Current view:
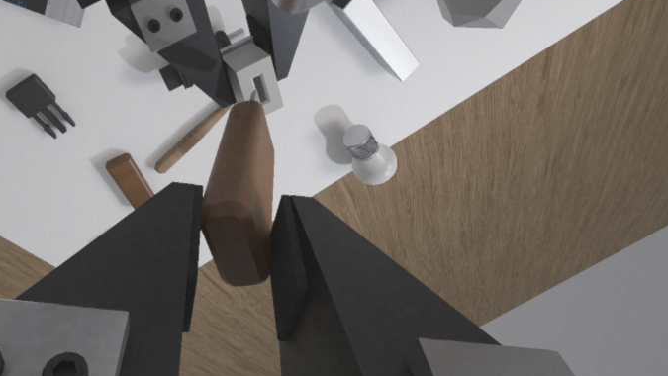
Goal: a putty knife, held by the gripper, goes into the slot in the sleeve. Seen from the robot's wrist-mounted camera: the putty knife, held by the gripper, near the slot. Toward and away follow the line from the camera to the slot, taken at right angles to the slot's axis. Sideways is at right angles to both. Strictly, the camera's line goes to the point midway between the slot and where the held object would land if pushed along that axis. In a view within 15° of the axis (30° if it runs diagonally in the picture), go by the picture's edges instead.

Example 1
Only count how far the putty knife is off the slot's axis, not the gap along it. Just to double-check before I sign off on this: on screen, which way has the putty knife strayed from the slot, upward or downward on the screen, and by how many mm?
Downward, 3 mm

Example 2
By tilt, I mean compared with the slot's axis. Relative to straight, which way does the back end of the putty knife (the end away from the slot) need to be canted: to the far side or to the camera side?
Far side

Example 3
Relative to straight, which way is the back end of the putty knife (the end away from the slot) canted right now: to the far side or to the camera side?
Camera side

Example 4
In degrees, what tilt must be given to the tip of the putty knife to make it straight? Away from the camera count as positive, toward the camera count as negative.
-19.7°

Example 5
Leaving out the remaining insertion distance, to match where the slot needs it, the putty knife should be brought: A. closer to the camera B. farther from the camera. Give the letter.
B

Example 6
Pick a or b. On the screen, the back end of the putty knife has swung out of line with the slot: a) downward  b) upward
a

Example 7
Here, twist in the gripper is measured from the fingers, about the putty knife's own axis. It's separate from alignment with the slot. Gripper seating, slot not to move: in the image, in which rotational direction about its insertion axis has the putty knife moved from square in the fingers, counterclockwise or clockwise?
Counterclockwise

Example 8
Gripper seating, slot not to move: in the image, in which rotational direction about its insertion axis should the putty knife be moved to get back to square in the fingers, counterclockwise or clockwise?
Clockwise
